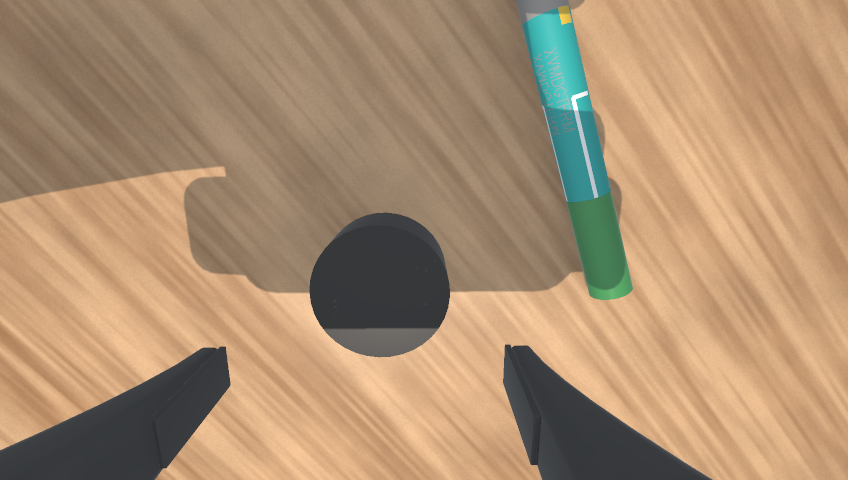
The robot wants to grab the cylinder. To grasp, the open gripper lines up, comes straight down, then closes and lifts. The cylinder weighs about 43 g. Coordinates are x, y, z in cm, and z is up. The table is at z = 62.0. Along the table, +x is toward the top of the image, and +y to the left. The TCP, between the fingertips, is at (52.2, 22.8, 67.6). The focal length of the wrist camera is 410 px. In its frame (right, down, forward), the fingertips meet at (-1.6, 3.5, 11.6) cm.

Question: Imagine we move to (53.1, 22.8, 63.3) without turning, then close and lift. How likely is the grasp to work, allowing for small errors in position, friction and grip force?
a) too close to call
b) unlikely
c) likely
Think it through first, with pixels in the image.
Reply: Open fingertips: (276, 282) and (482, 281)
Their height above the table: 1.3 cm
Way in: clear.
The fingers overlap it by 1.1 cm from their tips.
Width at the pads: 4.8 cm
Once gripped, the pads press on it head-on.
Weight: about 43 g
Center of mass: (383, 282), 0.1 cm horizontally from the middle of where it's gripped
The pads can hold that.
Answer: c

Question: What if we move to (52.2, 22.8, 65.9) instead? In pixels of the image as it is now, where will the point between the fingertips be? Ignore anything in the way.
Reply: (373, 335)

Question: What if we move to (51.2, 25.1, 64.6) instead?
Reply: (313, 343)

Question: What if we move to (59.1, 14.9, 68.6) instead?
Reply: (705, 105)
